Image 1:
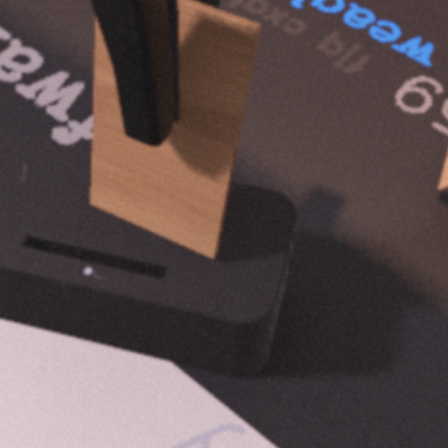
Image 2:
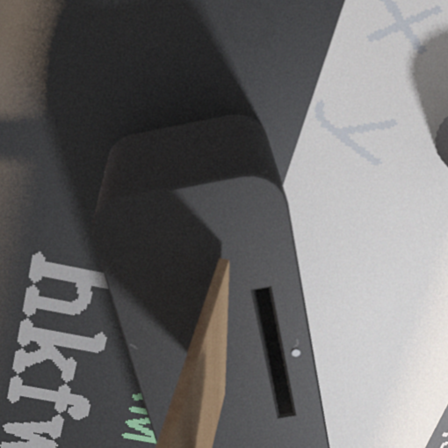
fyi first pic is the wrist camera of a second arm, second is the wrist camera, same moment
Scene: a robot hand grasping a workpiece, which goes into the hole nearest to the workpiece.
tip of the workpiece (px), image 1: (152, 228)
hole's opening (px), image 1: (95, 255)
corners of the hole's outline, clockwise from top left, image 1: (29, 234), (167, 266), (163, 277), (24, 245)
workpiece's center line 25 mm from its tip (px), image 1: (160, 158)
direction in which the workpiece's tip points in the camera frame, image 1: [-0.12, 0.71, 0.69]
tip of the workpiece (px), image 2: (222, 328)
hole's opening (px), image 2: (274, 355)
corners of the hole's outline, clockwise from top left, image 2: (253, 291), (269, 288), (293, 414), (279, 416)
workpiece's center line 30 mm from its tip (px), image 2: (195, 424)
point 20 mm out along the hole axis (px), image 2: (286, 419)
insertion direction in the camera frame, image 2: [0.00, -0.39, 0.92]
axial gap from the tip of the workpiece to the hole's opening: 3 mm
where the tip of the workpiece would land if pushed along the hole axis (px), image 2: (221, 320)
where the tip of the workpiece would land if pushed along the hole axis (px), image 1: (153, 234)
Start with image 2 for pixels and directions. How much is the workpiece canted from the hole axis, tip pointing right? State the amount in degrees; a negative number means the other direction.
13
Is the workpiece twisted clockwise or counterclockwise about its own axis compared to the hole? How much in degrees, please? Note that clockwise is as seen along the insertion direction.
clockwise, 12°
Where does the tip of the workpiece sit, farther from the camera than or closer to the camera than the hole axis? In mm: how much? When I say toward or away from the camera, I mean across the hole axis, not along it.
closer, 13 mm
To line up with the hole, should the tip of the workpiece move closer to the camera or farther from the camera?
farther
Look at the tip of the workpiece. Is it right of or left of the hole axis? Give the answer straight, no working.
left
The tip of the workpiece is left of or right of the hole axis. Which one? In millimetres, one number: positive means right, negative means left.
-12
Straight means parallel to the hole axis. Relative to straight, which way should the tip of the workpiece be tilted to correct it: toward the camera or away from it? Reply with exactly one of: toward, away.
toward
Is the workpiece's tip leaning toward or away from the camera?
It's leaning away from the camera.
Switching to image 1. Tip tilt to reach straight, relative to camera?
10° away from the camera.
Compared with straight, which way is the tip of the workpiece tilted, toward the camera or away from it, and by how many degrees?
Toward the camera, 10°
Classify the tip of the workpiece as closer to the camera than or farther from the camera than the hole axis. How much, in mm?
farther, 4 mm
